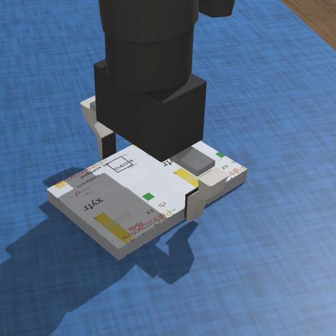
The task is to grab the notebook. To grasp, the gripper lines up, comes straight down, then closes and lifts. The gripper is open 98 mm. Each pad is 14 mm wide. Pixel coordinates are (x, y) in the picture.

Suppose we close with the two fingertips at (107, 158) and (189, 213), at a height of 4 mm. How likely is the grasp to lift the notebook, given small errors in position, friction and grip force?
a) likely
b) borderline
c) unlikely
b
